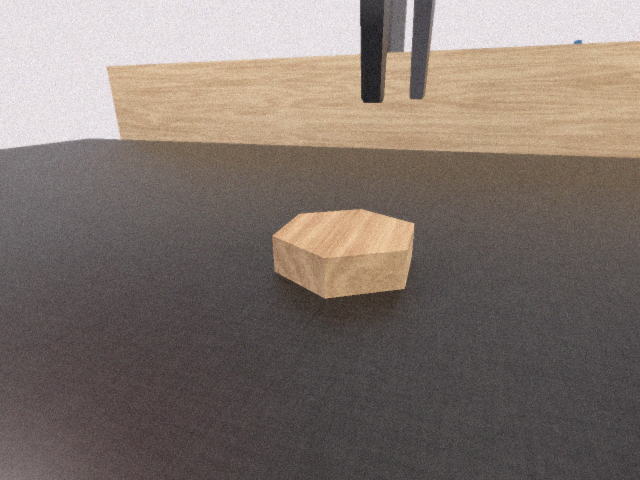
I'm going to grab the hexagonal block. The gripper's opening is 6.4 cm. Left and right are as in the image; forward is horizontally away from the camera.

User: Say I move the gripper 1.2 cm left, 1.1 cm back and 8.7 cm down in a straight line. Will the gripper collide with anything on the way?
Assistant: Yes.
